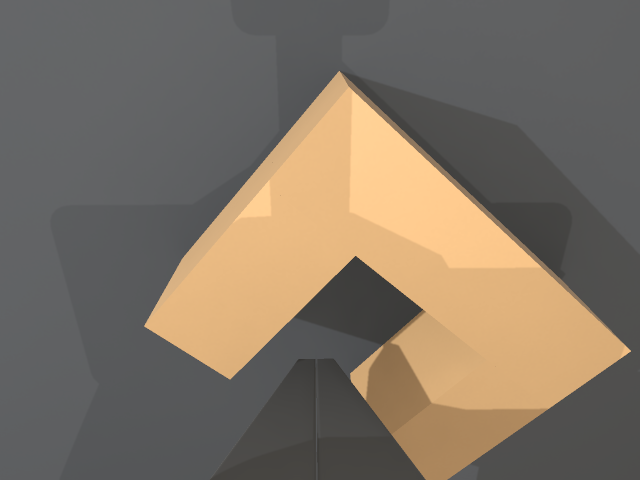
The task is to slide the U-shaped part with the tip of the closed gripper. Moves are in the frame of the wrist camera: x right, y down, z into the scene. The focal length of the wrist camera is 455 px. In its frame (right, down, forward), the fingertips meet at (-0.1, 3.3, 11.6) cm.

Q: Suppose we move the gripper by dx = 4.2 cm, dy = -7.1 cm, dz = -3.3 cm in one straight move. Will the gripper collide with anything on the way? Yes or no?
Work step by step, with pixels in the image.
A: Path of the gripper's tip: (316, 370) to (544, 29)
Height above the table: 1.9 cm to 1.9 cm
After 2.7 cm, a finger hits the U-shaped part at (418, 301).
Answer: Yes

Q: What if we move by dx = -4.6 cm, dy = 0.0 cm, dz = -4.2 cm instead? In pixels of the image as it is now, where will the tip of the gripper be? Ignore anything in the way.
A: (26, 445)

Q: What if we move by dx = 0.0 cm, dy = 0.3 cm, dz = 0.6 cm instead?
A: (316, 376)

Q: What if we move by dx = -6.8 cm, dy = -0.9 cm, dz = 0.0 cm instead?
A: (49, 335)

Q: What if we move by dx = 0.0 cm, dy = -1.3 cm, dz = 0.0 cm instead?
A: (316, 320)
